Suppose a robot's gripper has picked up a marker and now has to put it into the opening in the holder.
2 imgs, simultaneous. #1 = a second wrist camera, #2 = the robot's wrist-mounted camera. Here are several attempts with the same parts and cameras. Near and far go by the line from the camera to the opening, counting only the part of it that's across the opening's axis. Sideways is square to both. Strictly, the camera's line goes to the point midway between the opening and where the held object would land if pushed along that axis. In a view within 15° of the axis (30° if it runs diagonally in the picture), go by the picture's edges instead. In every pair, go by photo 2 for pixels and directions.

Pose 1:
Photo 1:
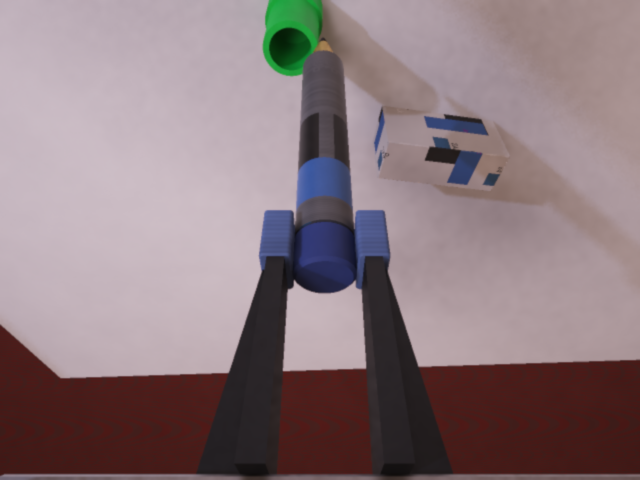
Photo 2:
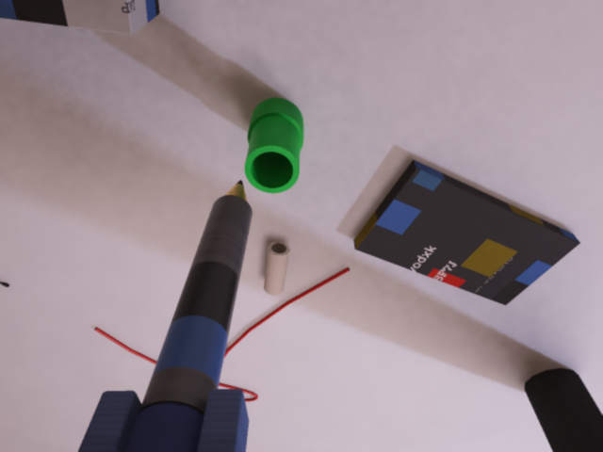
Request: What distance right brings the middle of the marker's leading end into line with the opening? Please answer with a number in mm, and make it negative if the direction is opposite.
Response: 14.1
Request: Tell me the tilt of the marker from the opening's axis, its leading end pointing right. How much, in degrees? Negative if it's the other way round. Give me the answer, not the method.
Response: 1
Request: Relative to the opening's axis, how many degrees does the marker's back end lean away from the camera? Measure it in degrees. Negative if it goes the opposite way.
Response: -4
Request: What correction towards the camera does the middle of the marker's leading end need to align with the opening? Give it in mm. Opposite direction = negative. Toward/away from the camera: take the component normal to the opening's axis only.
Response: 8.9

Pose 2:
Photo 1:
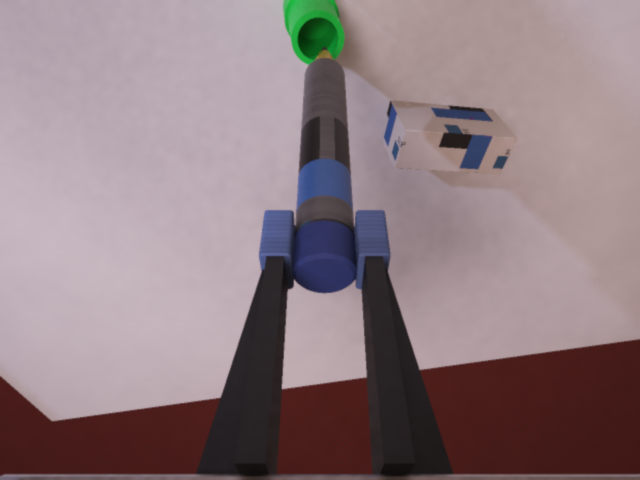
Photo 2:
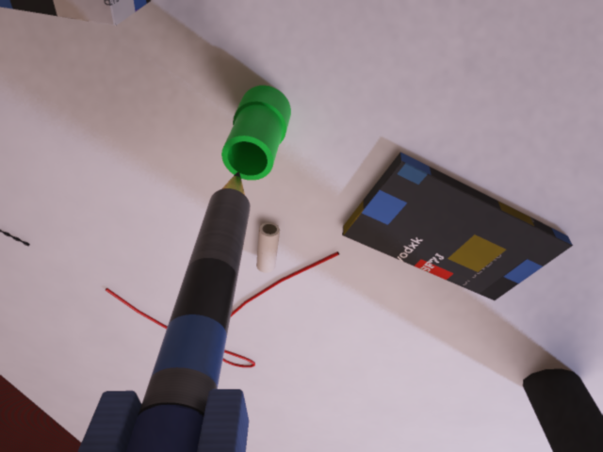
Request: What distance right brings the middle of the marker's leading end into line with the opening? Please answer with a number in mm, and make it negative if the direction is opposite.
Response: 1.8
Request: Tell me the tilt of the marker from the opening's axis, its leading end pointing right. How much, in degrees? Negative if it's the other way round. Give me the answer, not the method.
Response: -3
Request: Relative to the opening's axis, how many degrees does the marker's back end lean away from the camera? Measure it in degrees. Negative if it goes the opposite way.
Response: -8
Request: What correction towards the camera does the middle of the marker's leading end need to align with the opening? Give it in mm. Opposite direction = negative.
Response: 0.8
